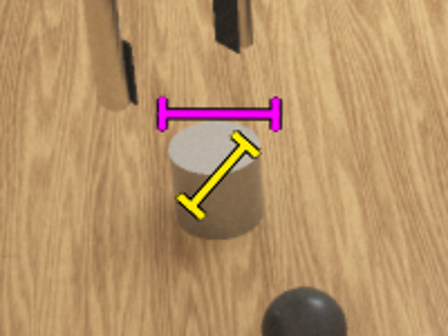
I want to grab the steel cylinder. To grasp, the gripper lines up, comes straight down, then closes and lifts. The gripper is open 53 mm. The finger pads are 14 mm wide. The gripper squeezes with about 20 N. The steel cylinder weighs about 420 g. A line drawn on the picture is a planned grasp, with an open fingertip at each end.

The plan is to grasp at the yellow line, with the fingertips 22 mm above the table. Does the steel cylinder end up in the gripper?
Yes
